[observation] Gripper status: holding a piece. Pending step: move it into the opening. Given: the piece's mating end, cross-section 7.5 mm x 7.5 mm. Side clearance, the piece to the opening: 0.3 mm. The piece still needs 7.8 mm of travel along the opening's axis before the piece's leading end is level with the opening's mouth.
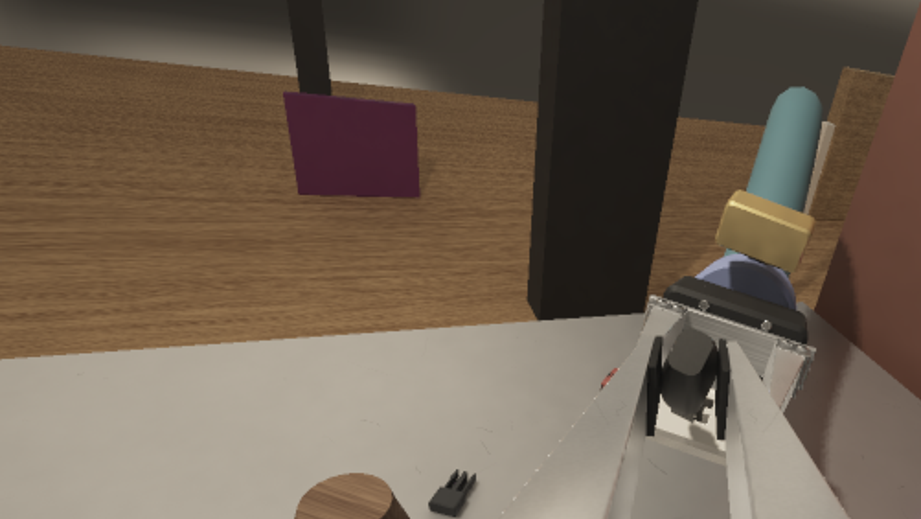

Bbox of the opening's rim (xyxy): [683, 393, 713, 424]
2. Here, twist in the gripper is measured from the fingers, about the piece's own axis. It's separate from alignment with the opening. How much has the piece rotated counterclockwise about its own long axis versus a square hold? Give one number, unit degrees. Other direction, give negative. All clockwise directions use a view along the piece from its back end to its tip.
-23
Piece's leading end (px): (687, 407)
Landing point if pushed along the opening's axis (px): (687, 412)
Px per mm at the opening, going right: 3.1
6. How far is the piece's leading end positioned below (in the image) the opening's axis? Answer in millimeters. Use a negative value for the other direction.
1
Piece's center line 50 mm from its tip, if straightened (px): (690, 362)
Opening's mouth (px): (698, 408)
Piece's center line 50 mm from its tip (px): (690, 362)
